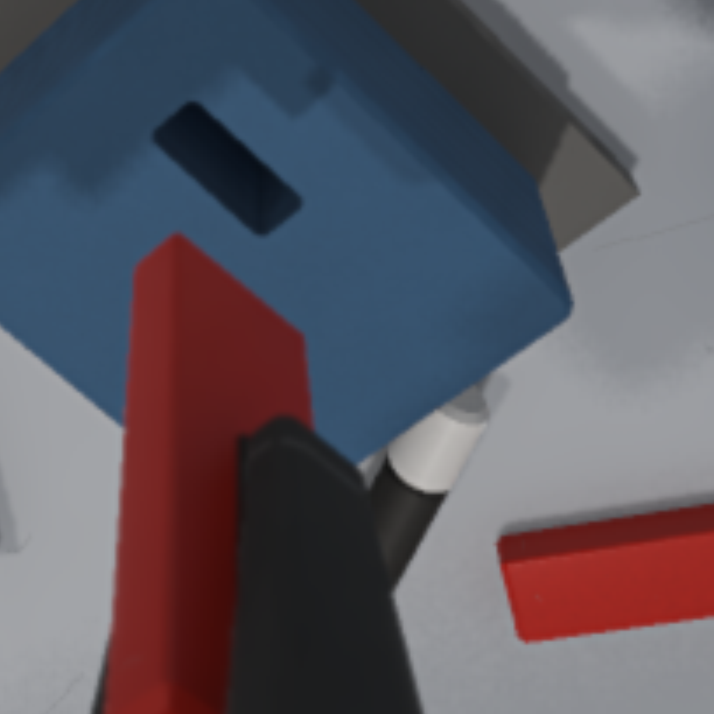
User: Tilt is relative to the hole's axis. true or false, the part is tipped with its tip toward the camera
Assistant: true
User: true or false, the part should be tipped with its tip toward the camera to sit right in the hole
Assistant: false
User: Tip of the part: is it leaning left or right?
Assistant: Left.
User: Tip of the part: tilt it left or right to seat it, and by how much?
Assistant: Right by 3°
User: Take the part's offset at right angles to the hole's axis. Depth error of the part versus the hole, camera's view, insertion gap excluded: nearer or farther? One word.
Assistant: nearer
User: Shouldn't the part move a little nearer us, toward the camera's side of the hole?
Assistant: No
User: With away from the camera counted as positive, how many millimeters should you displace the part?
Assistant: 2.1 mm
